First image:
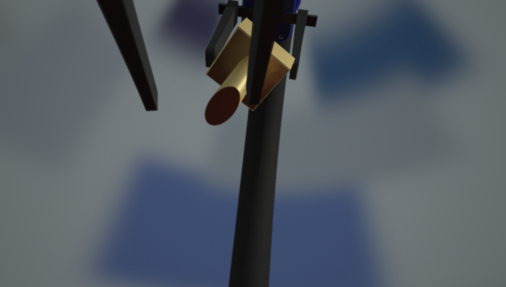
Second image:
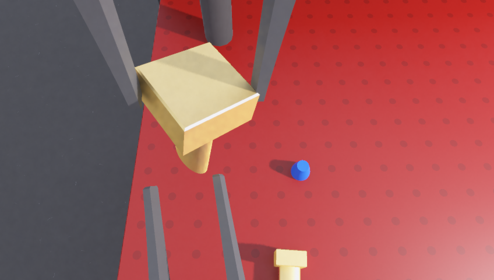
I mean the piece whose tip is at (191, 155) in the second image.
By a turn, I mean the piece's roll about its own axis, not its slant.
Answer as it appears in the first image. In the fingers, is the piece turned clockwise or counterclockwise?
Clockwise
